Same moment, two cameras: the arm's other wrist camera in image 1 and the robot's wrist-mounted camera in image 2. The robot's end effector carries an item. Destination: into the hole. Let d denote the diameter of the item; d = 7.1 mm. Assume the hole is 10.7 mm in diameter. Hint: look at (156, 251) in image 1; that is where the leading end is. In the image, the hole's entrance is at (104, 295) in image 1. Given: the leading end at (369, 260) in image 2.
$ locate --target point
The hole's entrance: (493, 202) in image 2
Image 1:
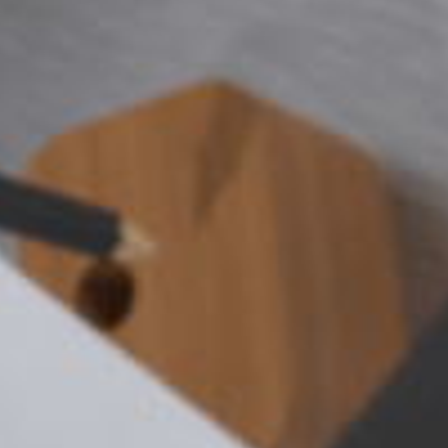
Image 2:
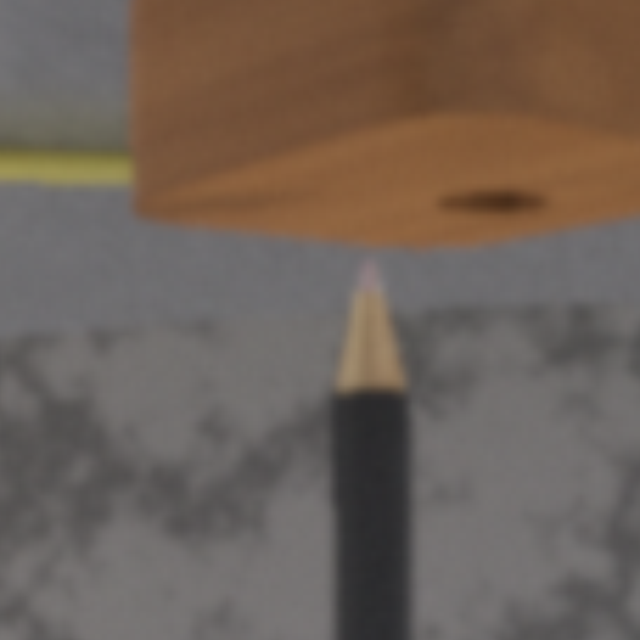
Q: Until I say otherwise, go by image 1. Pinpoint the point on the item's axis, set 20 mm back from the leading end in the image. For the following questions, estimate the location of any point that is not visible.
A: (63, 222)

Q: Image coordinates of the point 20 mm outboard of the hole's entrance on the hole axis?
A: (13, 271)

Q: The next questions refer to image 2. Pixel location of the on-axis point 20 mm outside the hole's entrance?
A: (496, 412)

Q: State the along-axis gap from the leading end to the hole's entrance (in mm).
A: 7 mm

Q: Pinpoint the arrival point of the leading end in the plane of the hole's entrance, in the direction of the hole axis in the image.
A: (368, 188)

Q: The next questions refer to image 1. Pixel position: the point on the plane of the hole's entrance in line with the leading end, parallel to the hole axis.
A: (184, 259)

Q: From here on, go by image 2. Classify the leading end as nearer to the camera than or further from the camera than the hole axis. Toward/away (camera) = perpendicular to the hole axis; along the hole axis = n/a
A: Nearer

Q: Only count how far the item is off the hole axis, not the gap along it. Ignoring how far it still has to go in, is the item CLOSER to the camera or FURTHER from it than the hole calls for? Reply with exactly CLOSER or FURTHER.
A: CLOSER

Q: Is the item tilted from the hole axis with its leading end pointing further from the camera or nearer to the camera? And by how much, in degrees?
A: 0°

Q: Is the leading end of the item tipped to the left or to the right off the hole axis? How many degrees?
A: 0°
